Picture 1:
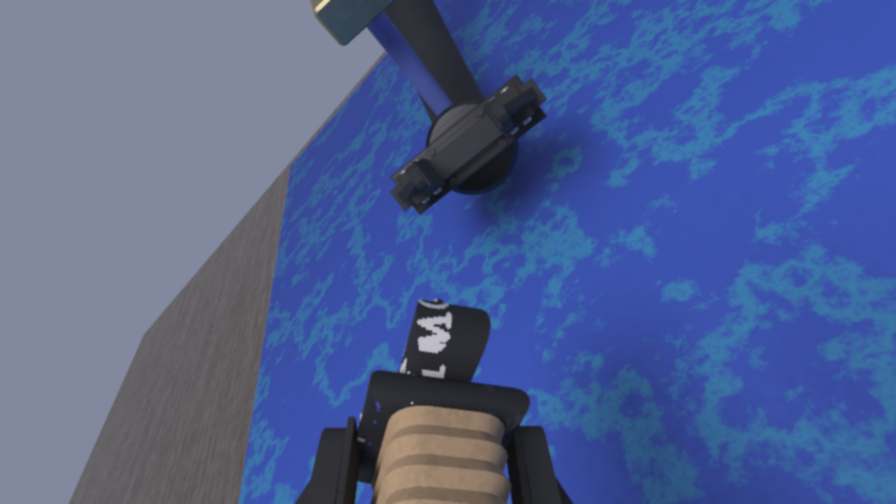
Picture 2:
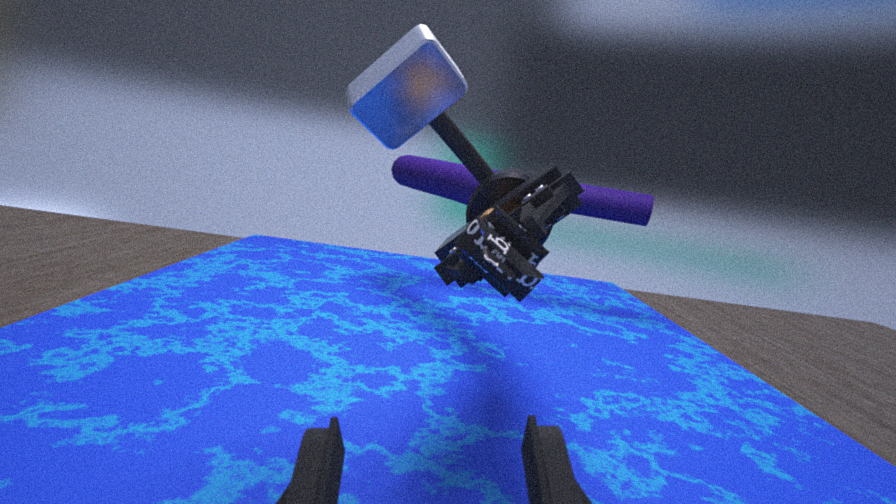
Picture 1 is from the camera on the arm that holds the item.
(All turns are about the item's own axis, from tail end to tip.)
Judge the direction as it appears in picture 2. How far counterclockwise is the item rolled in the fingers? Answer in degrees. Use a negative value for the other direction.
12.2
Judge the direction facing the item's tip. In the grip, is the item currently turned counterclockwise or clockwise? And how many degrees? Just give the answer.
12.2 degrees counterclockwise
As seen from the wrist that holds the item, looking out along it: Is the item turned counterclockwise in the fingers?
no
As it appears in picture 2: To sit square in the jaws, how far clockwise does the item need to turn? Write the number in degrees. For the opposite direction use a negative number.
12.2
